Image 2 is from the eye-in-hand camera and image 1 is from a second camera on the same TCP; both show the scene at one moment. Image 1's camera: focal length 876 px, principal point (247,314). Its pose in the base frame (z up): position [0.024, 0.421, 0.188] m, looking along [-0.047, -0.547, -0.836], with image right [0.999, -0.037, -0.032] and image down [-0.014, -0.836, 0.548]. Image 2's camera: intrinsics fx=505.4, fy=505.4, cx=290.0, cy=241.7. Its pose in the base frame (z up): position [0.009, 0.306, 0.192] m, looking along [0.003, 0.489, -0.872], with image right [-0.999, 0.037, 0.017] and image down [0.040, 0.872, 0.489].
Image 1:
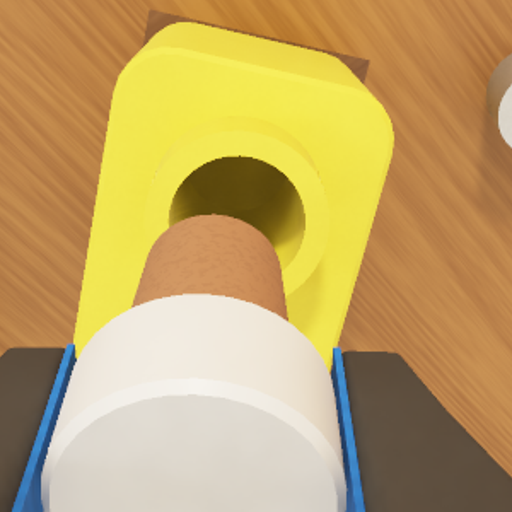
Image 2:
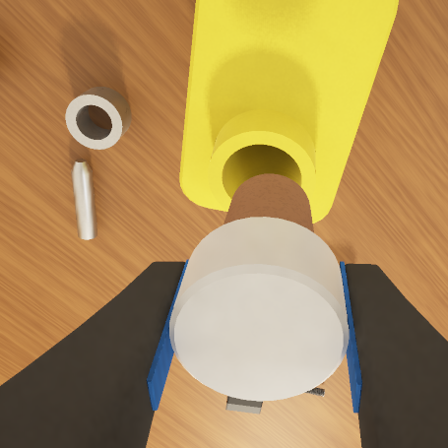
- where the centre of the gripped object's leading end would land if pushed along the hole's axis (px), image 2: (274,172)
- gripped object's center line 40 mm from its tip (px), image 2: (260,320)
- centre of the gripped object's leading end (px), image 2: (270,210)
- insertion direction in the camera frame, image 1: [-0.01, -0.39, 0.92]

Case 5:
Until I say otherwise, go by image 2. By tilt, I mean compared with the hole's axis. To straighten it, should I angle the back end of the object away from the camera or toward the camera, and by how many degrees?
Away from the camera, 8.6 degrees

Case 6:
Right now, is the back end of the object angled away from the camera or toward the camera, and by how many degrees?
Toward the camera, 8.6 degrees
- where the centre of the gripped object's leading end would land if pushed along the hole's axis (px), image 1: (216,239)
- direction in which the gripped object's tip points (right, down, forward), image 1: [0.01, -0.52, 0.85]
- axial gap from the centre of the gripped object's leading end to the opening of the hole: 17.2 mm
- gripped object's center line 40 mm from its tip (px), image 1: (196,470)
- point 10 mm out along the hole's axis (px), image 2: (259,201)

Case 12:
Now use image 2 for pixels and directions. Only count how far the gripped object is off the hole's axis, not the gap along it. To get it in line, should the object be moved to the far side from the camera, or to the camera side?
To the far side from the camera, 2.9 mm.

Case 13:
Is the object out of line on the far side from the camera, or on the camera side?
On the camera side, 2.9 mm.

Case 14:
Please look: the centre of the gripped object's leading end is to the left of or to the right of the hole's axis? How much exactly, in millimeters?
right, 3.0 mm
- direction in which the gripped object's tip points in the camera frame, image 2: [0.01, -0.52, 0.85]
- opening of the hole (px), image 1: (237,223)
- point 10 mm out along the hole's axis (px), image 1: (236,243)
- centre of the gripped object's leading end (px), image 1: (213,277)
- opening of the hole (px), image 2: (261,180)

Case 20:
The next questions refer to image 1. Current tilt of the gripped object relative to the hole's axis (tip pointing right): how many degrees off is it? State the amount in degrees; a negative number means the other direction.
0.5
